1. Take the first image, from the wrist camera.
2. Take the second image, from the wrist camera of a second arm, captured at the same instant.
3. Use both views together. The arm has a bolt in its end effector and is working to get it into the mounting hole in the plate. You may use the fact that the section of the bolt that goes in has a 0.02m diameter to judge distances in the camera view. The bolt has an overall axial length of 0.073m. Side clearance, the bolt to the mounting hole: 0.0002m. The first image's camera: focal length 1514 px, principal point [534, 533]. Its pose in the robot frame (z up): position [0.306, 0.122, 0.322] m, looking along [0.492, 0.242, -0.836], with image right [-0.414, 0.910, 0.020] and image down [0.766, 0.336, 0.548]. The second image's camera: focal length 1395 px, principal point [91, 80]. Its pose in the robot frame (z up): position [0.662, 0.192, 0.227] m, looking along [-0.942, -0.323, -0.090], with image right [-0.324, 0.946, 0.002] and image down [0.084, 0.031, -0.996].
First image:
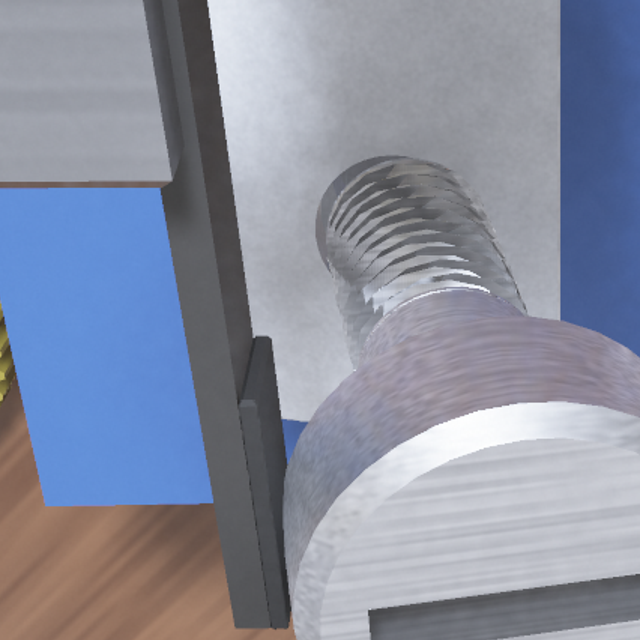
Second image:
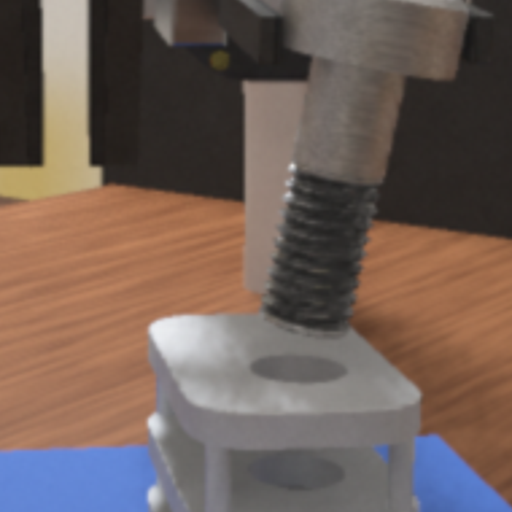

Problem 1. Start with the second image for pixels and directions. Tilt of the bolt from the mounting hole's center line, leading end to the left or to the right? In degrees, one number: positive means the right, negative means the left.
-11

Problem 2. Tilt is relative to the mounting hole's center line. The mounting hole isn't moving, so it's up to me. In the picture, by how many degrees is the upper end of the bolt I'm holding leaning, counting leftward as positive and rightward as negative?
-11°

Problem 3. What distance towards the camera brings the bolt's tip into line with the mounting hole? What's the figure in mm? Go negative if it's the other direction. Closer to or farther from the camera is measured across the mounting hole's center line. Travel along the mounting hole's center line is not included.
4

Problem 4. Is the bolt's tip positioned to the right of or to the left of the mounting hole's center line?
right

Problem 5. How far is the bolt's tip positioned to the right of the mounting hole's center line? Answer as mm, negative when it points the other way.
1

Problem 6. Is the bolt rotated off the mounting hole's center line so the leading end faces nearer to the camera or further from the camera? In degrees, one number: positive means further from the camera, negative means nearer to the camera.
1
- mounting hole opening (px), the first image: [395, 233]
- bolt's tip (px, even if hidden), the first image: [406, 232]
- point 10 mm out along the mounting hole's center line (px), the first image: [391, 265]
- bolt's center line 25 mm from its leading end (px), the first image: [437, 331]
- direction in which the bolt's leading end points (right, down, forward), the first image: [-0.20, -0.58, 0.79]
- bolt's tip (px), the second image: [303, 323]
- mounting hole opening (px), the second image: [297, 368]
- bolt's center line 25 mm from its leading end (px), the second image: [328, 209]
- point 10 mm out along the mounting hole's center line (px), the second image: [298, 321]
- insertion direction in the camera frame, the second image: [0.00, 1.00, 0.09]
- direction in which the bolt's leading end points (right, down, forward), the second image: [-0.19, 0.97, 0.13]
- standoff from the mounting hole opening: 9 mm
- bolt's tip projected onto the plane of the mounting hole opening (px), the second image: [302, 363]
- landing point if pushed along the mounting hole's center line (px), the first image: [409, 205]

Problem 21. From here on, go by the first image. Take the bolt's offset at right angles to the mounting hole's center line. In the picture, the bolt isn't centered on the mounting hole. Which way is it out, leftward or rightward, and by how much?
Rightward, 1 mm

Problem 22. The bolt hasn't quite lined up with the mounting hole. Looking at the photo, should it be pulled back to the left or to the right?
It should be pulled back to the left.
